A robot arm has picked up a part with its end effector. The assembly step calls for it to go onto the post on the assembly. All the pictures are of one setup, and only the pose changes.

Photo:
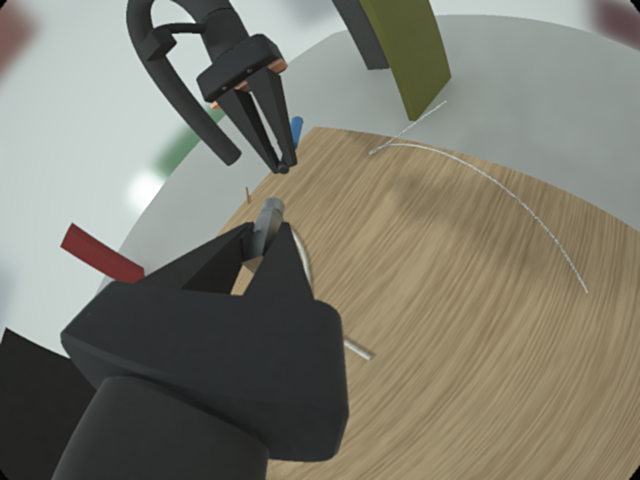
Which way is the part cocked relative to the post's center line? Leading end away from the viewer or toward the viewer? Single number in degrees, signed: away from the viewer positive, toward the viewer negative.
0
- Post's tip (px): (283, 170)
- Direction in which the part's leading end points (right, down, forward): [0.02, -0.72, 0.70]

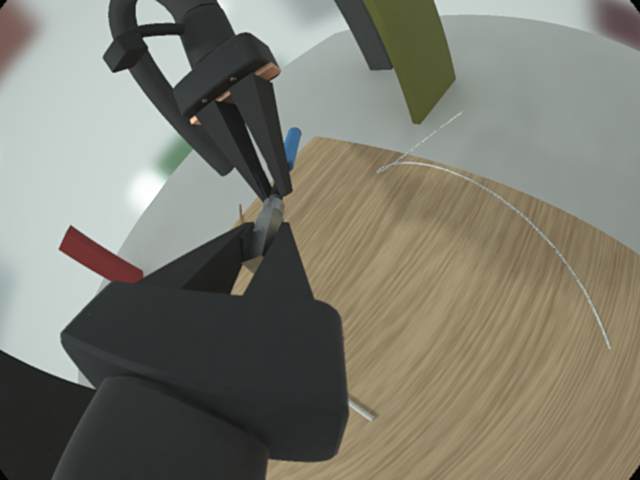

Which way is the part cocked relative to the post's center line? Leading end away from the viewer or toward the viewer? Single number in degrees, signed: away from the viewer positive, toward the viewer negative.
0
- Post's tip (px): (275, 201)
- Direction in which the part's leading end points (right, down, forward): [0.02, -0.72, 0.70]
